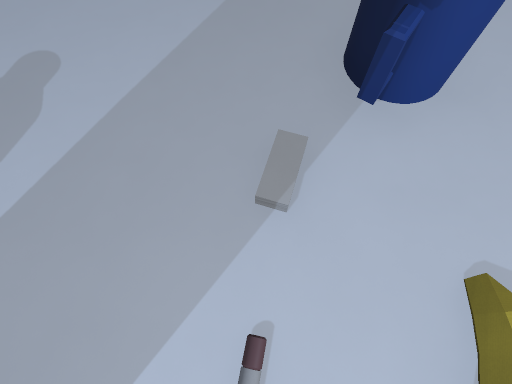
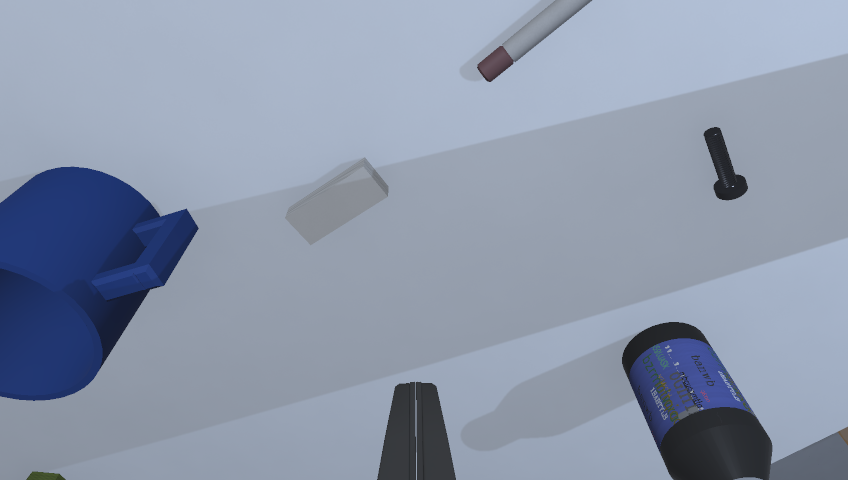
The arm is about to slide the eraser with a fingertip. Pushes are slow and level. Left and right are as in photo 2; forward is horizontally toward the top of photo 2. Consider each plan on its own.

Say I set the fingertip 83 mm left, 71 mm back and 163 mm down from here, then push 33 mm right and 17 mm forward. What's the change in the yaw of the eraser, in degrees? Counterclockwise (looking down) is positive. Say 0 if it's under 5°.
11

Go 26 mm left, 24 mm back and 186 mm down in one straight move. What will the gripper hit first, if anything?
The eraser

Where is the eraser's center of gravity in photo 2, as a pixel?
[337, 202]
